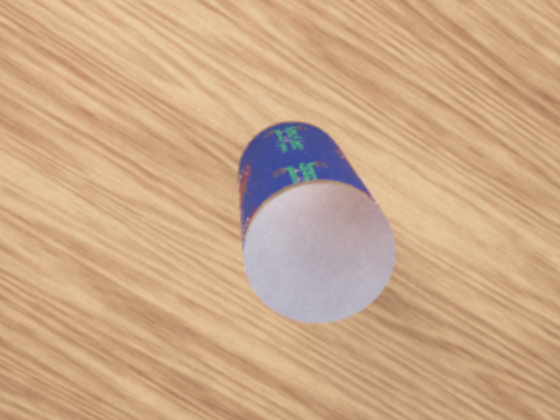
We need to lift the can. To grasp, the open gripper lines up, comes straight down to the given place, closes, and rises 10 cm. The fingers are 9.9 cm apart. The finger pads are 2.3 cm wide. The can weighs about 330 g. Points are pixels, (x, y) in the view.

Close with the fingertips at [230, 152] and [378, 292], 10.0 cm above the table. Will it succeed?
Yes.
